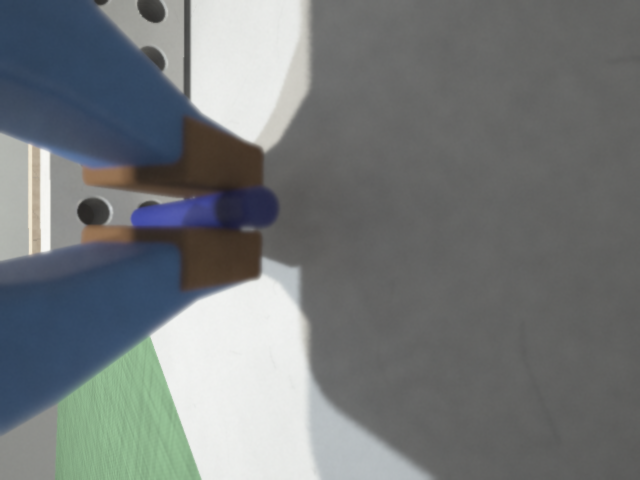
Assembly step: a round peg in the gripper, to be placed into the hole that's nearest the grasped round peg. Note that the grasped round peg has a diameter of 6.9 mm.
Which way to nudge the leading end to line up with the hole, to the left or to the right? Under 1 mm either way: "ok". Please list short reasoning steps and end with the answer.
Leading end at (142, 219), hole at (151, 214)
Gap along the axis ≈ 4.7 mm
Pushed straight in, it lands at (138, 219)
Its miss has a component of 13.6 px to the left
Scale that way ≈ 3.37 px/mm
Offset = 13.6 / 3.37 = 4.0 mm
So: right
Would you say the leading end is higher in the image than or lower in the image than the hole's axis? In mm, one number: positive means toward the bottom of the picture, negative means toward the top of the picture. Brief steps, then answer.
Leading end at (142, 219), hole at (151, 214)
Gap along the axis ≈ 4.7 mm
Pushed straight in, it lands at (138, 219)
Its miss has a component of 5.8 px toward the bottom of the picture
Scale that way ≈ 3.21 px/mm
Offset = 5.8 / 3.21 = 1.8 mm
So: 1.8
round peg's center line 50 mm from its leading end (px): (209, 212)
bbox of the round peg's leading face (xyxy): [132, 209, 152, 228]
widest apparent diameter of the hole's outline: 28 px
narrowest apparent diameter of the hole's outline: 27 px
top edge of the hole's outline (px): (151, 200)
